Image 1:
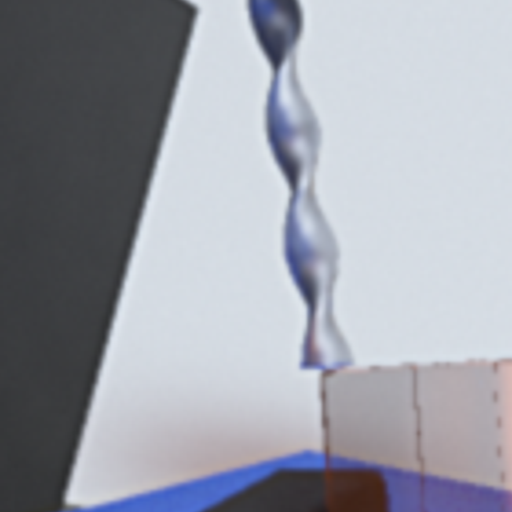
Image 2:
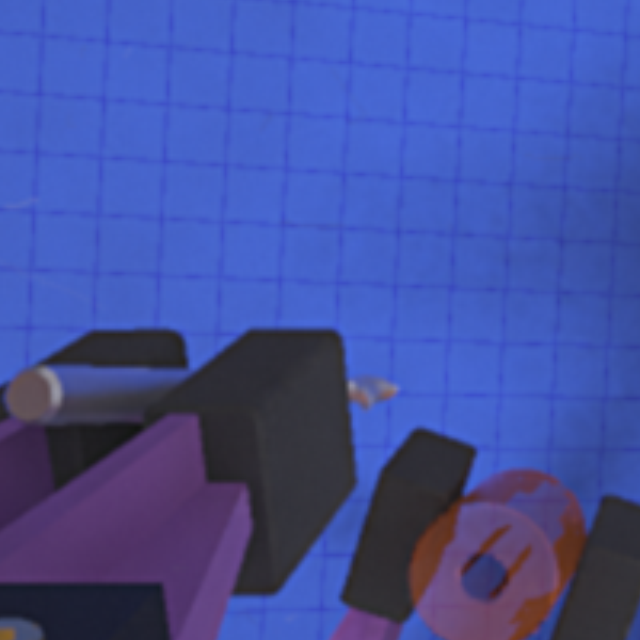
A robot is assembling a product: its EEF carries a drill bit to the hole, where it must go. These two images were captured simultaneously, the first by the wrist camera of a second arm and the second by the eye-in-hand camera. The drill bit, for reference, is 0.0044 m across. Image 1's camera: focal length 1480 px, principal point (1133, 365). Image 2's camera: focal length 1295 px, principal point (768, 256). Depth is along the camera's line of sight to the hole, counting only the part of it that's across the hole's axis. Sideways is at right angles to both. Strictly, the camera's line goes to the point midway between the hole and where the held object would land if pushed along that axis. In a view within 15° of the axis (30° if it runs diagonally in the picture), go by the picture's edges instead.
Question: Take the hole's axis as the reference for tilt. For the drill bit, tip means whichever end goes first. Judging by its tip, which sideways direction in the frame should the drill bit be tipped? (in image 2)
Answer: Left
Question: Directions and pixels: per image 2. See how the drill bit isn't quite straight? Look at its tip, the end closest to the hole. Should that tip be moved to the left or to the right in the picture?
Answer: Left
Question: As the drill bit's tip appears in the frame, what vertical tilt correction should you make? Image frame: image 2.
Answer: Tip tilted up
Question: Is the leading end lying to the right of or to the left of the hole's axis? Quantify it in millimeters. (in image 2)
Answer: 12.4 mm left
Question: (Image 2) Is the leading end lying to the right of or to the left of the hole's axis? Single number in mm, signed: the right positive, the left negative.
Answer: -12.4
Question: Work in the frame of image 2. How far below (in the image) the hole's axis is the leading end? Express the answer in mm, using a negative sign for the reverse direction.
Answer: -22.9
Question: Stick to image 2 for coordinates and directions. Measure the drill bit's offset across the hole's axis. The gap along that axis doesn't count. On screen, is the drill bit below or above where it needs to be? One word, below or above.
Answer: above
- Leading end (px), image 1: (328, 366)
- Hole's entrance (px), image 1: (454, 362)
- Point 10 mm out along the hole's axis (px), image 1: (445, 234)
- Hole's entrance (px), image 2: (482, 578)
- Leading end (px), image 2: (380, 393)
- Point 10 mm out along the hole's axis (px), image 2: (462, 601)
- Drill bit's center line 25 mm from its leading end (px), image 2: (285, 394)
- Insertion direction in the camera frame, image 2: [0.01, -0.02, 1.00]
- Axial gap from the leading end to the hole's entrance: 0.3 mm
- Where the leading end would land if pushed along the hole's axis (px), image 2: (381, 393)
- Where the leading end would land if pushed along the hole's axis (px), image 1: (328, 370)
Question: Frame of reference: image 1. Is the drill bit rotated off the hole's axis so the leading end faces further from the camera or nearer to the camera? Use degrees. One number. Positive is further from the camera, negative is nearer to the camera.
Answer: -8
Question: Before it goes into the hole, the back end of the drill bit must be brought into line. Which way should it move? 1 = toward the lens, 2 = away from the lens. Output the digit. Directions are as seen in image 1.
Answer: 1
